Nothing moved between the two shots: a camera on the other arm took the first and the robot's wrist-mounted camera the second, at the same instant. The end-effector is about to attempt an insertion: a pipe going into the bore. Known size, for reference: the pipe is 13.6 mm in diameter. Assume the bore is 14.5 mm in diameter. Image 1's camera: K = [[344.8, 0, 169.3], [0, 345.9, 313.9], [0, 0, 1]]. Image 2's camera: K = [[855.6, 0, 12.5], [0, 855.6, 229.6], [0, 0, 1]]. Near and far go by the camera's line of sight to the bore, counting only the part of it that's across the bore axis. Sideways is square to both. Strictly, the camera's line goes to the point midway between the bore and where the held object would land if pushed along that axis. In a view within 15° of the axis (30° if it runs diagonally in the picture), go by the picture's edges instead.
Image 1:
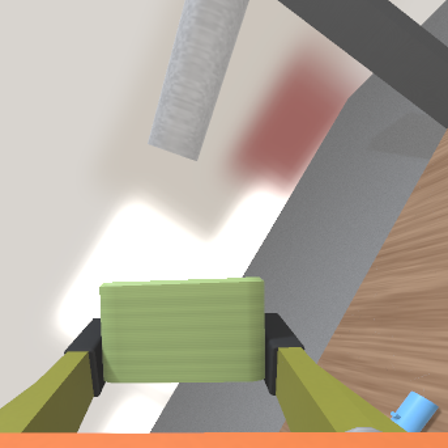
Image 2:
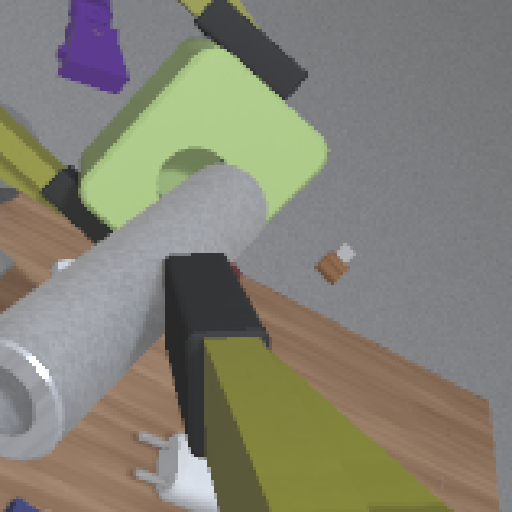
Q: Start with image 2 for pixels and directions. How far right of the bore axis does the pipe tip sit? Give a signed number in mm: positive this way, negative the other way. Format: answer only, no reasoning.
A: +2.6
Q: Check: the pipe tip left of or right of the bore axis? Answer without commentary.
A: Right
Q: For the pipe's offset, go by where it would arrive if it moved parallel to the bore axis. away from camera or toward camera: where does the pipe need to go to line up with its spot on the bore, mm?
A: away from camera, 4.4 mm
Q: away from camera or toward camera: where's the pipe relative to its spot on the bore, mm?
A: toward camera, 4.4 mm
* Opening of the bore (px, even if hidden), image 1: [191, 280]
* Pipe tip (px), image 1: [172, 152]
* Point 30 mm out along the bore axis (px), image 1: [188, 168]
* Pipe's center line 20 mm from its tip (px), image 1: [198, 63]
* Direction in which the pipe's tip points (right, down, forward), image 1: [-0.30, 0.86, 0.41]
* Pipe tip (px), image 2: [223, 206]
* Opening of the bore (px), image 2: [193, 184]
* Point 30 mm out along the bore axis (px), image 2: [218, 231]
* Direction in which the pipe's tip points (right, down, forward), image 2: [0.54, -0.32, 0.78]
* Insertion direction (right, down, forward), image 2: [0.07, -0.30, 0.95]
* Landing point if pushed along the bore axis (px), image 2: [195, 158]
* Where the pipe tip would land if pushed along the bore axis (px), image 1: [176, 280]
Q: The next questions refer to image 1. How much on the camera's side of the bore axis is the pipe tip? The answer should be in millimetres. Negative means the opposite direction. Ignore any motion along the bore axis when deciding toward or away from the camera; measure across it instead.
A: +3.2
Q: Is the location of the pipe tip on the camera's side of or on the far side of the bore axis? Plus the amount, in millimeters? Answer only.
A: 3.2 mm to the camera's side
